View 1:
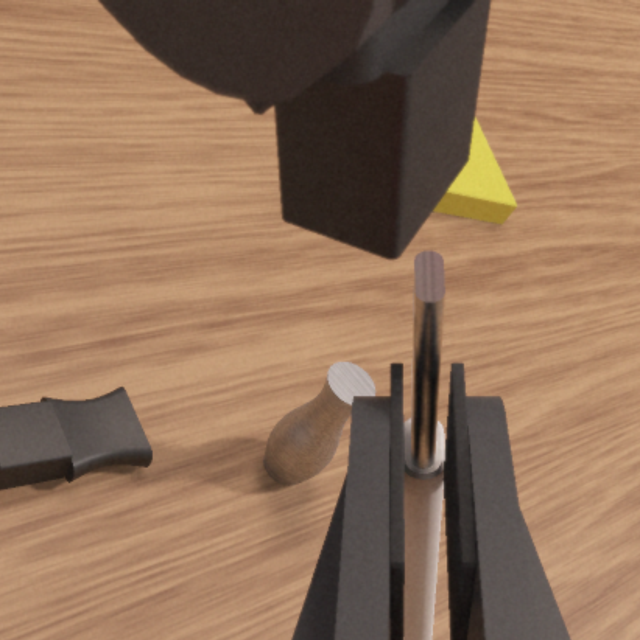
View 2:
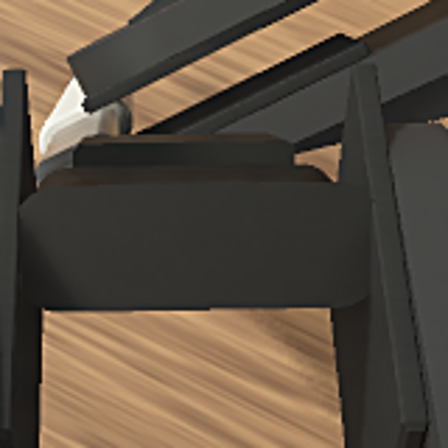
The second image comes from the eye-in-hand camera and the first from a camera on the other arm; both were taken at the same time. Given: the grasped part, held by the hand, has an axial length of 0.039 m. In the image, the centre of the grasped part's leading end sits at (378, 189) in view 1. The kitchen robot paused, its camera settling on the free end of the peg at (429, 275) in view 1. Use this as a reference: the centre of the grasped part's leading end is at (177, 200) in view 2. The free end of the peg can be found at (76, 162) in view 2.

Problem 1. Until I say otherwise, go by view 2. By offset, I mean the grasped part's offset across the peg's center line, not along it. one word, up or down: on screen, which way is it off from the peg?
down

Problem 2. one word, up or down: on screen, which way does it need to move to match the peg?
up

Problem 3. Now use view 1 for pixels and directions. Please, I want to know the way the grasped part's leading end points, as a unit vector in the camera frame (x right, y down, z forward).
[-0.05, 0.57, 0.82]

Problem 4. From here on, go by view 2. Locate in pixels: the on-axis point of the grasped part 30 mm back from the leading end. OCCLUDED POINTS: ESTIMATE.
(191, 233)

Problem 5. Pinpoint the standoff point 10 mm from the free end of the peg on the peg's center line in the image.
(73, 174)

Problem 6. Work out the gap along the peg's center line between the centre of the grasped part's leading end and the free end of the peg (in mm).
17.6 mm

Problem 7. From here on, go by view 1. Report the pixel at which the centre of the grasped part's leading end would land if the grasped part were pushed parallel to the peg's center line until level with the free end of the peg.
(381, 323)

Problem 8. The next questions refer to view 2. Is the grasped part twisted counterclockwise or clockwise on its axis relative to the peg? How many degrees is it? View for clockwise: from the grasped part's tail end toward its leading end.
clockwise, 25 degrees

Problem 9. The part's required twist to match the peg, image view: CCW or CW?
CCW

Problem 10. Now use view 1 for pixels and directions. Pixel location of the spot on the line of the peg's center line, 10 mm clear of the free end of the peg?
(432, 204)

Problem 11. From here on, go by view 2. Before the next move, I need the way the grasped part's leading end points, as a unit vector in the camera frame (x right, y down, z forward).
[-0.01, -0.11, 0.99]

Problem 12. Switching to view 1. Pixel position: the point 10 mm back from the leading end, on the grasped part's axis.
(382, 93)

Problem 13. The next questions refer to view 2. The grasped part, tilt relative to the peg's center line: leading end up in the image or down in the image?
down

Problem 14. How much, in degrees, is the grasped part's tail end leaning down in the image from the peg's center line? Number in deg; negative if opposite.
-3

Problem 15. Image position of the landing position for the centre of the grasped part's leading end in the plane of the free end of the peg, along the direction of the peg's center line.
(172, 176)

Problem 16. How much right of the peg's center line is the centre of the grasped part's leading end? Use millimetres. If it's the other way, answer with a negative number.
9.7

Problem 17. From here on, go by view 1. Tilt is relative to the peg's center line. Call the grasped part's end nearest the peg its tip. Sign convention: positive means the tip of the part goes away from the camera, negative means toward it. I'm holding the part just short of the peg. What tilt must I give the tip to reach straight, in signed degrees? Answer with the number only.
-2

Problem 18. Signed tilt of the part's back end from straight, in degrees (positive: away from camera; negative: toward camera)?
-2°
